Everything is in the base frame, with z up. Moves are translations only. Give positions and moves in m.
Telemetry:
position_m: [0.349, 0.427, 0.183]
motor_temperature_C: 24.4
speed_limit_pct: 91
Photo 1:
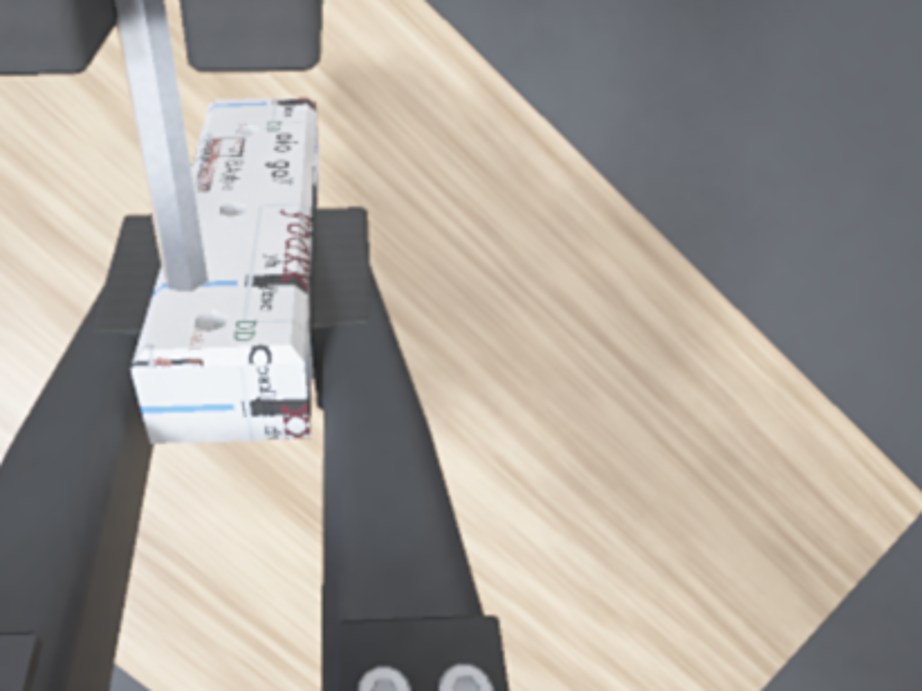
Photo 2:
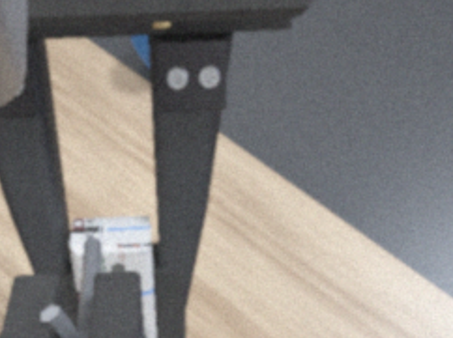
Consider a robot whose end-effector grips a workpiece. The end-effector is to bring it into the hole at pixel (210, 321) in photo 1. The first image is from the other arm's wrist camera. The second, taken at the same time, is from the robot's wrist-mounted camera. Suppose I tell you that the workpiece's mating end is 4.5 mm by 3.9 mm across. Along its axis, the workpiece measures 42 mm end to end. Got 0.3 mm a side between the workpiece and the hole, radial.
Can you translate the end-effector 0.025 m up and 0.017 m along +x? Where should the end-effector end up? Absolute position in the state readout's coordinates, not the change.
[0.366, 0.427, 0.208]
